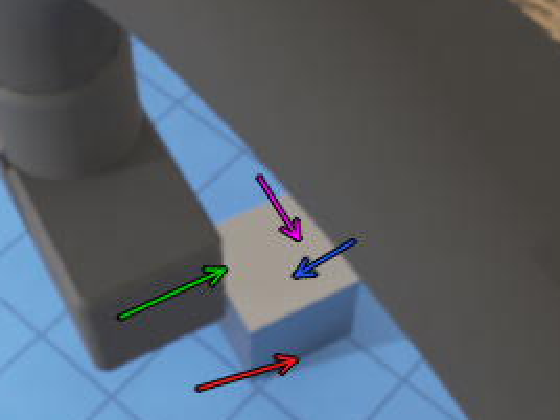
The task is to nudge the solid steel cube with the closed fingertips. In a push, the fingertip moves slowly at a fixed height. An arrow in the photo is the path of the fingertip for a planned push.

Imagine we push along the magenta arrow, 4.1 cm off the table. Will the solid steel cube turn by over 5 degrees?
Yes
